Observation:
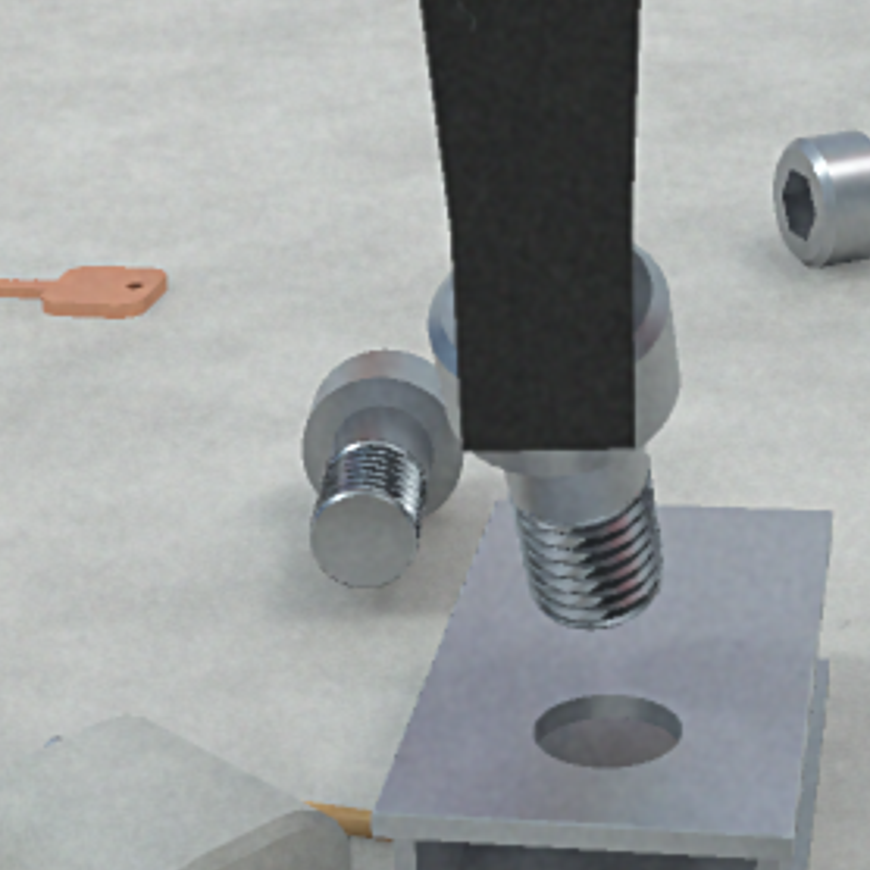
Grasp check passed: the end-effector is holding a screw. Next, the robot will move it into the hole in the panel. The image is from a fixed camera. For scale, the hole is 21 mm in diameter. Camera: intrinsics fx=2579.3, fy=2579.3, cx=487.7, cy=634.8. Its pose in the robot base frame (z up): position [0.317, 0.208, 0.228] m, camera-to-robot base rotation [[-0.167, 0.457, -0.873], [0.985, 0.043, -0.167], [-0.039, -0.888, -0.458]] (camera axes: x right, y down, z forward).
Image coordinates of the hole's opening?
(607, 730)

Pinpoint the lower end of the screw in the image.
(596, 579)

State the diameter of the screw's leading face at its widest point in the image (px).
127 px

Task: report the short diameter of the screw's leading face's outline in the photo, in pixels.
96 px

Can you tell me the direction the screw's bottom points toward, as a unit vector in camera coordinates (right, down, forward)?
[0.15, 0.62, 0.77]

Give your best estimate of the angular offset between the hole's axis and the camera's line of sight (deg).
60.6°

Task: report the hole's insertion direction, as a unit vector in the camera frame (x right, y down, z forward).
[0.04, 0.89, 0.46]

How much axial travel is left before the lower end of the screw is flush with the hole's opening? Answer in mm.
15 mm

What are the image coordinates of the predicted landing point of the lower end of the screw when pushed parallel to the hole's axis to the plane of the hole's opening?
(599, 674)

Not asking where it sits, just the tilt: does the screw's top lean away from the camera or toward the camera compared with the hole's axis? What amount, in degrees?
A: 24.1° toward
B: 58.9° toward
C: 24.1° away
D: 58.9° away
A

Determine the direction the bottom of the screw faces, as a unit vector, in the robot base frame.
[-0.42, 0.04, -0.91]

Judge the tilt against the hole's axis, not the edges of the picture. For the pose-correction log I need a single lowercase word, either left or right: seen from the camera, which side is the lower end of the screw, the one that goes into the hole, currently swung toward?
right

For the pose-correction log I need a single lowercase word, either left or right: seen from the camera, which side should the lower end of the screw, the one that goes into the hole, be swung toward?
left

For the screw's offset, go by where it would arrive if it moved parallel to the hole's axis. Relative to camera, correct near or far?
Near

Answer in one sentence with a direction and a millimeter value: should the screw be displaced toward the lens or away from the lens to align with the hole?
It should be displaced 17 mm toward the lens.

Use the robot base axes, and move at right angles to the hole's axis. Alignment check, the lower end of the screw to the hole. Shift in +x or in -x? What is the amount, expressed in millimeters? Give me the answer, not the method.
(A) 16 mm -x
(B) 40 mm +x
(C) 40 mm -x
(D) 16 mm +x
D

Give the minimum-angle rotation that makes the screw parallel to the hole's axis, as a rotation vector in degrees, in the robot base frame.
[-3, -25, 0]

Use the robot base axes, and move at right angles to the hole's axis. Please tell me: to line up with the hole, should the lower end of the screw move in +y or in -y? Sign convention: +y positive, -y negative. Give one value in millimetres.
3

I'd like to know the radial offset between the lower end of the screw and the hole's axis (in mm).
17 mm
